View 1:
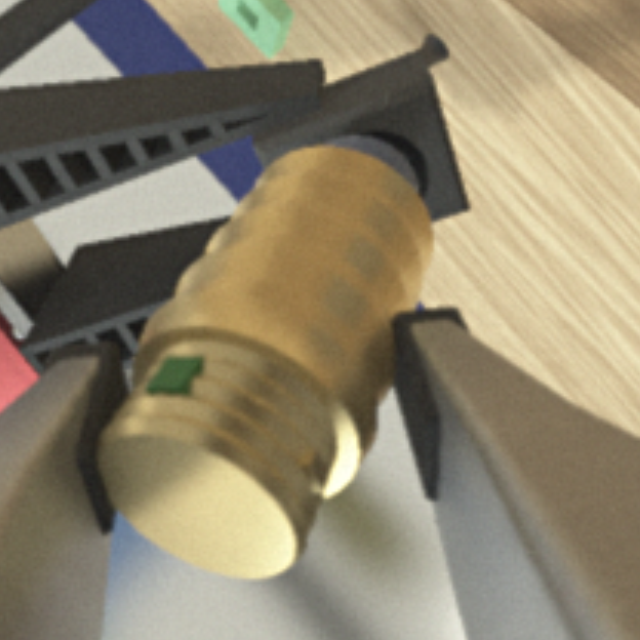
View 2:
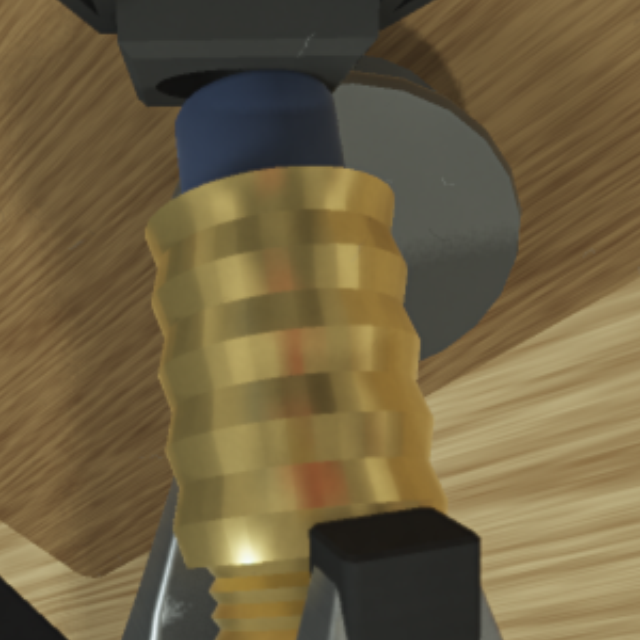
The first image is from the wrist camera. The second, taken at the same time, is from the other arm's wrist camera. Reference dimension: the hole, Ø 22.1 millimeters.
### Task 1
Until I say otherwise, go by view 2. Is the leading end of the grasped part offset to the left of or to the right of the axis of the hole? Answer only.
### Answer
right
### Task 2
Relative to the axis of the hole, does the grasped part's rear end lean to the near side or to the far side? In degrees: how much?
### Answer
20° to the near side
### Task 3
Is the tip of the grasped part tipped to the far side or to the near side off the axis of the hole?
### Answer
far side
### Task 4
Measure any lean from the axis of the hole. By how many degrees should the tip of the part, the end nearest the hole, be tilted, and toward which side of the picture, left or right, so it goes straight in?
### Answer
7° to the right
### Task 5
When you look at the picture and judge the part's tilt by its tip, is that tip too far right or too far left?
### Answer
The tip is too far left.
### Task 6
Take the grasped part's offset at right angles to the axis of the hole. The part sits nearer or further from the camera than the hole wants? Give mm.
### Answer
Nearer, 1.7 mm.
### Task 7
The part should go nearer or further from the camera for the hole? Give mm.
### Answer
Further, 1.7 mm.
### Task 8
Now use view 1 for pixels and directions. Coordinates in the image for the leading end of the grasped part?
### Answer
(361, 185)
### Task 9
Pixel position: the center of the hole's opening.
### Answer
(372, 182)
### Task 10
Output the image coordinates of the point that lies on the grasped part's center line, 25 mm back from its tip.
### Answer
(322, 261)
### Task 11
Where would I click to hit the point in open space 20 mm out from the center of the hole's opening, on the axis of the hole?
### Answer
(387, 239)
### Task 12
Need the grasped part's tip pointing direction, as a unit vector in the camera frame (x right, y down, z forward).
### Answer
[0.36, -0.55, 0.76]
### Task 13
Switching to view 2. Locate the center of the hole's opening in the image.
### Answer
(235, 86)
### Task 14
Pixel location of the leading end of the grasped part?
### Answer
(253, 112)
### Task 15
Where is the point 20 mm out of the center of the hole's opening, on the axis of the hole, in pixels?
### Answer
(234, 232)
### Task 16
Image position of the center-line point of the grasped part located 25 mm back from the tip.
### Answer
(276, 285)
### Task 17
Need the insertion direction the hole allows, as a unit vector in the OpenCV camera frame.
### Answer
[-0.01, -1.00, -0.09]
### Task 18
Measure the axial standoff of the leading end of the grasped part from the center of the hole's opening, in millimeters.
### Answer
3.9
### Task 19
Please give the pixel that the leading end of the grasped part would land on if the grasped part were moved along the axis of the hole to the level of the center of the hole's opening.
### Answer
(253, 83)
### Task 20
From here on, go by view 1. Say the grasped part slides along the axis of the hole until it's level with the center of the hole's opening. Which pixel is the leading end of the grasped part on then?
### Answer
(359, 176)
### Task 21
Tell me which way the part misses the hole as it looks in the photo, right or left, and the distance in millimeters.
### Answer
Left, 2.1 millimeters
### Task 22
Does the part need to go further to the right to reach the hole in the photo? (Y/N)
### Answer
Y
